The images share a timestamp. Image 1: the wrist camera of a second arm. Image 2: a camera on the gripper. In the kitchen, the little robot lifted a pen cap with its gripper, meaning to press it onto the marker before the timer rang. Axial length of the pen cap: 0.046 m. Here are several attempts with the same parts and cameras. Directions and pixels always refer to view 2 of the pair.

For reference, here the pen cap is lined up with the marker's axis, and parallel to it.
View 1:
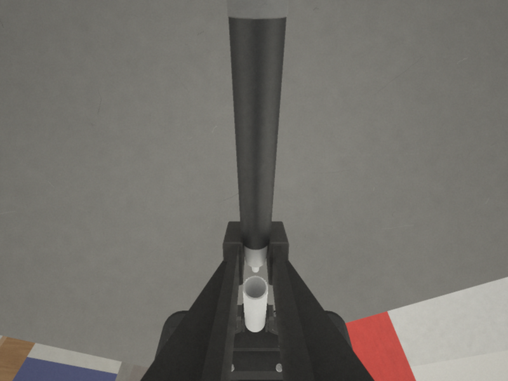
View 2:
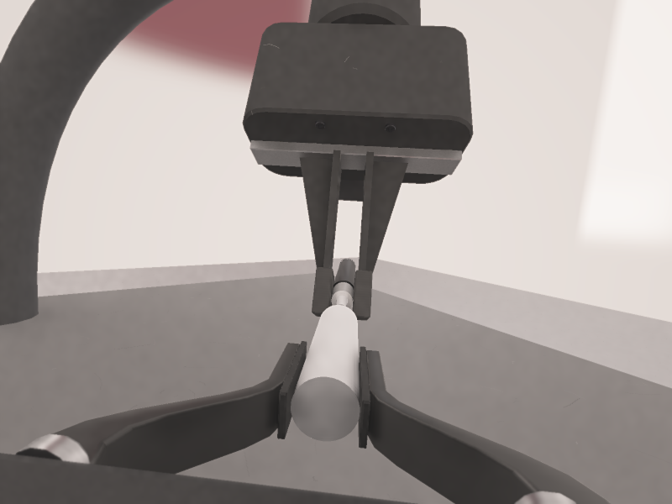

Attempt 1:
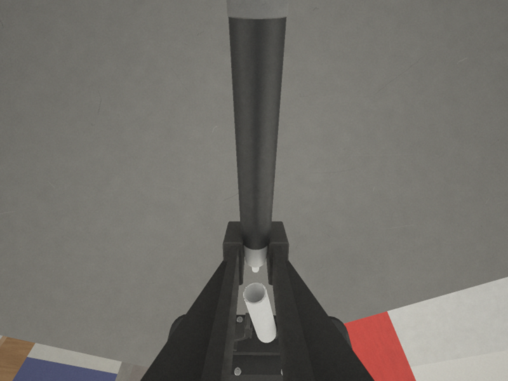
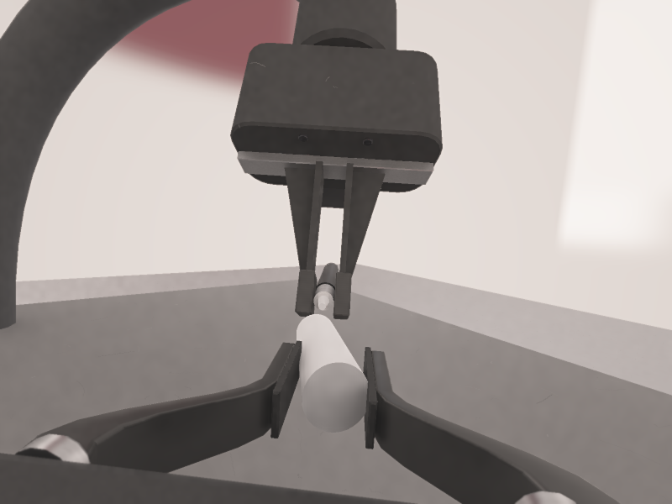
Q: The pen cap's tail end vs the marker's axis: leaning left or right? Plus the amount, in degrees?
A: right, 8.9 degrees
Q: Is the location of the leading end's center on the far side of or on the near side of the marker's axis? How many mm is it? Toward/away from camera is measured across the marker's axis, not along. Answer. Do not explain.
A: far side, 2 mm
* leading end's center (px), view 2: (315, 333)
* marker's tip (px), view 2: (322, 306)
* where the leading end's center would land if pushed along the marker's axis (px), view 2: (321, 310)
